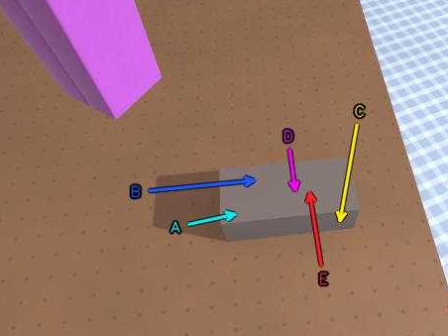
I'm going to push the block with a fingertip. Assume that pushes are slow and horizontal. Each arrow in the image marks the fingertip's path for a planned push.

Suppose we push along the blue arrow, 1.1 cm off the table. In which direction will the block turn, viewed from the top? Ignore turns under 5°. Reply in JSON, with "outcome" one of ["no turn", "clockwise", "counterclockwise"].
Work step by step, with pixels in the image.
The push goes from [149, 190] to [253, 180].
In the image, it goes mostly right.
The center of mass is at [287, 199].
The push's line passes above the center of mass.
Pushing right, above the center of mass, turns it clockwise.
Answer: {"outcome": "clockwise"}
